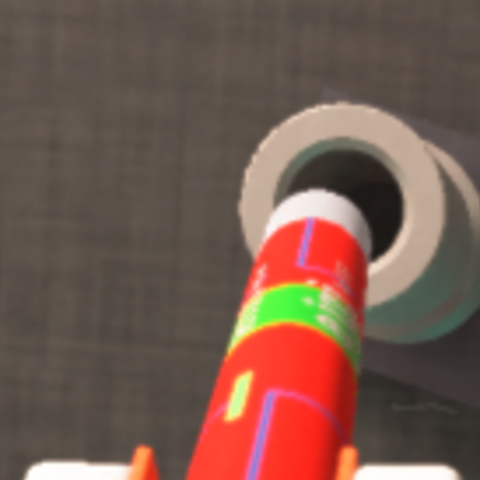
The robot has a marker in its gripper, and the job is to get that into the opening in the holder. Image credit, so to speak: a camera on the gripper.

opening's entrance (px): (343, 208)
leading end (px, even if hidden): (319, 240)
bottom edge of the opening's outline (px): (344, 269)
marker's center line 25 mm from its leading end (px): (307, 297)
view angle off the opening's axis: 10°
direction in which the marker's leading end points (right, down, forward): [-0.10, -0.39, 0.92]
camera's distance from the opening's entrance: 25.0 cm

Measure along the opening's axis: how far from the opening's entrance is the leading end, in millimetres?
Unclear when looking along the axis: roughly 0 to 20 mm. A side view would settle it.
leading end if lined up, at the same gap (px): (321, 193)

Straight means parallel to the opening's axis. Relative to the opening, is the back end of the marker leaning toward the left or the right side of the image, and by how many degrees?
Toward the right side, 6 degrees

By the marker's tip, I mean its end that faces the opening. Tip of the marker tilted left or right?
Left

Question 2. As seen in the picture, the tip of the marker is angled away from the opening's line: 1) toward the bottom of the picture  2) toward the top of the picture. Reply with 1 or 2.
2

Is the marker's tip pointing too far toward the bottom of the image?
No

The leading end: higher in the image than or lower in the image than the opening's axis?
lower

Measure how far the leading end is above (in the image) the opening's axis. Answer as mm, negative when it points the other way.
-6
